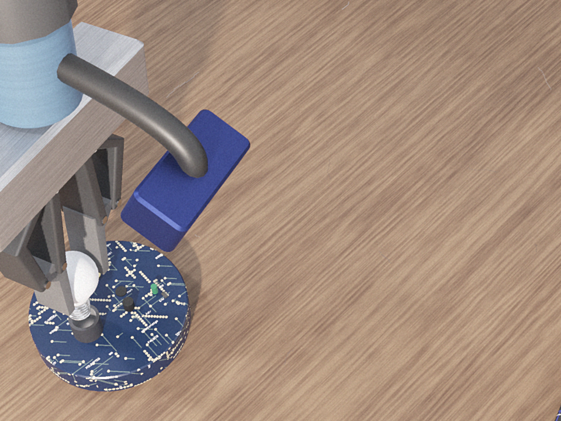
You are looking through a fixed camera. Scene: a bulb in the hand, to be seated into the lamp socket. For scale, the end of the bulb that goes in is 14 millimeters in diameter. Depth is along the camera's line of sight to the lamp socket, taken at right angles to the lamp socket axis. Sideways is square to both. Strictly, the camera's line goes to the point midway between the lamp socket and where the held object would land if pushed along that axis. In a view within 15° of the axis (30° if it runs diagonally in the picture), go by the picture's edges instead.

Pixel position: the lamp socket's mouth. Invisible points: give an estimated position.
[83, 317]

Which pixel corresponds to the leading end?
[79, 311]

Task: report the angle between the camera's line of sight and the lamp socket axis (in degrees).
32.1

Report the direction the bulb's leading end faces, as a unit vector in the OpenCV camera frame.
[0.00, 0.70, 0.71]

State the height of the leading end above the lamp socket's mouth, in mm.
9

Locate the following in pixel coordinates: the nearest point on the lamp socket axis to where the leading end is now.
[81, 310]

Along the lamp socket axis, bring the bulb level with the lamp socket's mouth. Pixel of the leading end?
[82, 319]

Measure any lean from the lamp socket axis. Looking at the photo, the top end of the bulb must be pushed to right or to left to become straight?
left

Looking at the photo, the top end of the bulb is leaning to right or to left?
right

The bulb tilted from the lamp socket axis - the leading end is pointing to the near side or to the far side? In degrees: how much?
8.0° to the near side

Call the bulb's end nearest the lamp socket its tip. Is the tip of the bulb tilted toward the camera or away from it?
toward
